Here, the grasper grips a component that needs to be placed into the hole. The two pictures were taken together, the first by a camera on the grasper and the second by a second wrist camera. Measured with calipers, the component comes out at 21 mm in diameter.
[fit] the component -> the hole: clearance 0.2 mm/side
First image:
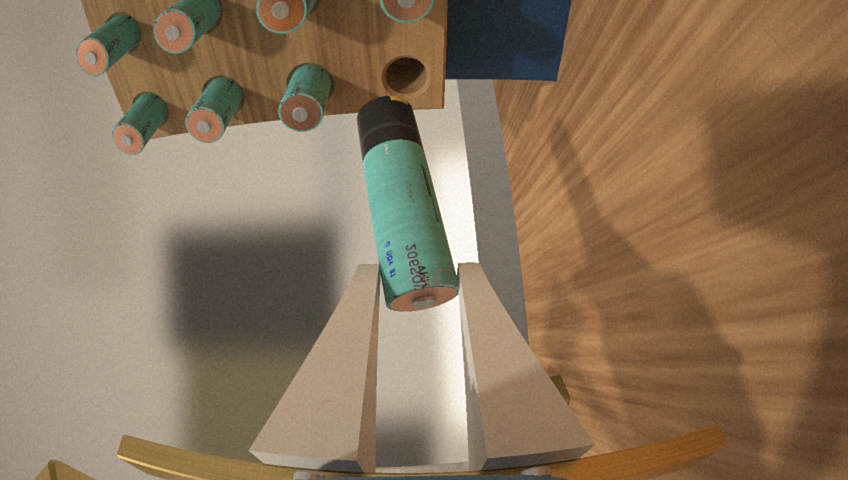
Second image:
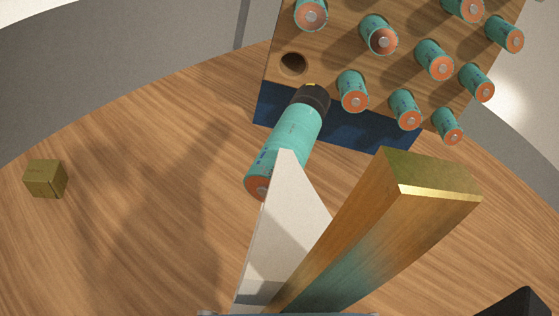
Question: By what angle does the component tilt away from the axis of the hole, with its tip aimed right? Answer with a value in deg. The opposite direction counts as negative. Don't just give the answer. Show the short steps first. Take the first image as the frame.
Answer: Tip at (385, 116)
50 mm back along its center line: (410, 236)
If it were straight, that would be at (386, 212)
The difference has a component of 21.9 px right
At about 3.54 px/mm, that's 21.9 / 3.54 = 6.2 mm
Its back end leans asin(6.2 / 50) = 7° that way, so its tip points left
=> -7

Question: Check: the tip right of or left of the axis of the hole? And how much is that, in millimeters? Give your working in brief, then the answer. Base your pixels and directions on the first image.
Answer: Tip at (385, 116), hole at (406, 77)
Gap along the axis ≈ 60.1 mm
Pushed straight in, it lands at (385, 54)
Its miss has a component of 20.1 px left
Scale that way ≈ 2.01 px/mm
Offset = 20.1 / 2.01 = 10.0 mm
=> 10.0 mm left

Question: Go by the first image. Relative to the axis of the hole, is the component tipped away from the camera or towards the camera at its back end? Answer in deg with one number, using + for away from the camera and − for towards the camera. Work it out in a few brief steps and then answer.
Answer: Tip at (385, 116)
50 mm back along its center line: (410, 236)
If it were straight, that would be at (386, 212)
The difference has a component of 30.3 px away from the camera
At about 2.42 px/mm, that's 30.3 / 2.42 = 12.5 mm
Its back end leans asin(12.5 / 50) = 14° that way, so its tip points towards the camera
=> 14

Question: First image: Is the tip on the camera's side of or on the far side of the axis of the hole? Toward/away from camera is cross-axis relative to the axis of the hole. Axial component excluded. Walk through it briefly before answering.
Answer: The first image: tip at (385, 116), hole at (406, 77)
The second image: tip at (313, 98), hole at (292, 65)
Let g be the gap along the axis, d the offset away from the first image's camera, and s the offset to the right in the first image
s ≈ -10.0 mm
In the first image it looks 13.3 mm out along the axis: 0.43 g + 0.9 d + 0.05 s = 13.3
In the second image it looks 14.7 mm across the axis (right is positive): -0.99 d - 0.13 s = 14.7
Solving: g = 60.4 mm, d = -13.5 mm
=> camera's side
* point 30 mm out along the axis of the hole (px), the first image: (409, 106)
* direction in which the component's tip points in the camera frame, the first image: [-0.20, -0.87, 0.45]
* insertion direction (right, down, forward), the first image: [-0.07, -0.74, 0.67]
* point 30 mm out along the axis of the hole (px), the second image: (290, 83)
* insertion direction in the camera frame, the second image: [0.11, -0.68, 0.73]
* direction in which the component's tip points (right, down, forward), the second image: [0.37, -0.68, 0.63]
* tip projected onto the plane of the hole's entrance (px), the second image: (312, 59)
